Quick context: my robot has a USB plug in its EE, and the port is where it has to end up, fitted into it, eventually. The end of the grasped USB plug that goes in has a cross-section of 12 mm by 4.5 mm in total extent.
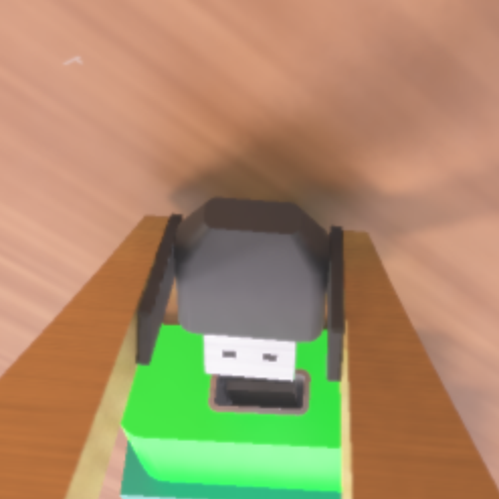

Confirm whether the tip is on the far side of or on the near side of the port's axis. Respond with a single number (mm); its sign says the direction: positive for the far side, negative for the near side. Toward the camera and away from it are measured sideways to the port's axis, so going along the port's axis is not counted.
0.1
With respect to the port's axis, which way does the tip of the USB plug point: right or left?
left
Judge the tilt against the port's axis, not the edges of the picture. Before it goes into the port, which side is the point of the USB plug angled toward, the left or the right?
It's angled toward the left.
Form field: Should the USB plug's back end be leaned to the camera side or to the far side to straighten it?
The back end should be leaned 4° to the camera side.
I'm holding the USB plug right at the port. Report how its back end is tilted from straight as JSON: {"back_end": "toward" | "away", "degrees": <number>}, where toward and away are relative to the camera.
{"back_end": "away", "degrees": 4}
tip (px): (250, 362)
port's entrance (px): (259, 390)
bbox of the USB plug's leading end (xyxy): [204, 343, 296, 381]
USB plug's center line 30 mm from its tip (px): (252, 232)
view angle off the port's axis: 23°
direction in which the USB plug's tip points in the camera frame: [0.01, 0.71, 0.70]
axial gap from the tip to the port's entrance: 9.5 mm
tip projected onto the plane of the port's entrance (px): (258, 390)
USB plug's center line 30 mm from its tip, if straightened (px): (219, 256)
